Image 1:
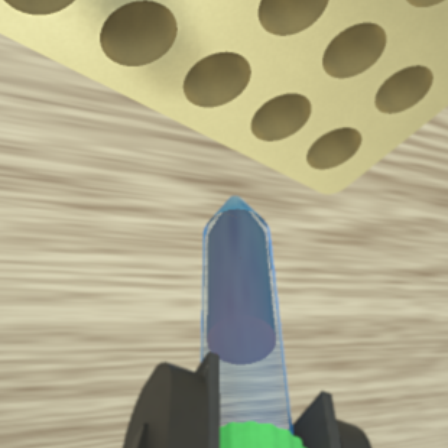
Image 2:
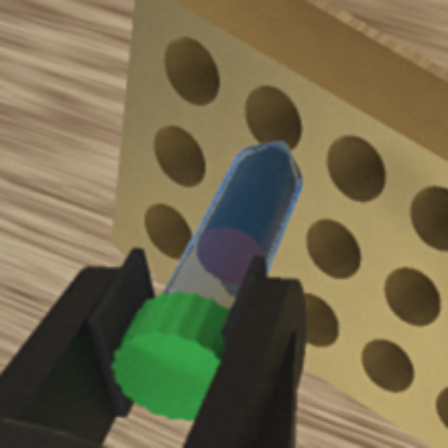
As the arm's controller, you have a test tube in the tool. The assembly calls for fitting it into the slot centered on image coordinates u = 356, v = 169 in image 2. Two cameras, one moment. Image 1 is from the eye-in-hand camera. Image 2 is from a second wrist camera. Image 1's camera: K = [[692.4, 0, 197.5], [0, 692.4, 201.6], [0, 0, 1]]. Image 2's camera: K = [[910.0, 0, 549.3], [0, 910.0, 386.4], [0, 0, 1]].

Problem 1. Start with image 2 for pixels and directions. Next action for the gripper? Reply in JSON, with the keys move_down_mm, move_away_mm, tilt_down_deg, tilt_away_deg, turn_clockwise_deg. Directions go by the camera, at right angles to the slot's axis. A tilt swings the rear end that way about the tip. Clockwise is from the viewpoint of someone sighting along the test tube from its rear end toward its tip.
{"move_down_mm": 9.2, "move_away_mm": 4.4, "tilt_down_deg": -19, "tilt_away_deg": 16, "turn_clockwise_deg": 0}
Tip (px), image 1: [235, 202]
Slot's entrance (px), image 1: [217, 80]
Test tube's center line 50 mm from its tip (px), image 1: [245, 431]
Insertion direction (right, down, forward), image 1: [-0.29, -0.75, 0.60]
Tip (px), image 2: [280, 148]
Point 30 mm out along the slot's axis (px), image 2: [263, 218]
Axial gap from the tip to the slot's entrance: 22 mm
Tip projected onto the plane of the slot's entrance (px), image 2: [349, 117]
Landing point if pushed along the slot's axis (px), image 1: [200, 120]
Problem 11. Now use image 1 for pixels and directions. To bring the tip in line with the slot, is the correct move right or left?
Right
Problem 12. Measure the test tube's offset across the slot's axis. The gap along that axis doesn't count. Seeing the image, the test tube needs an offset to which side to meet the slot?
The right
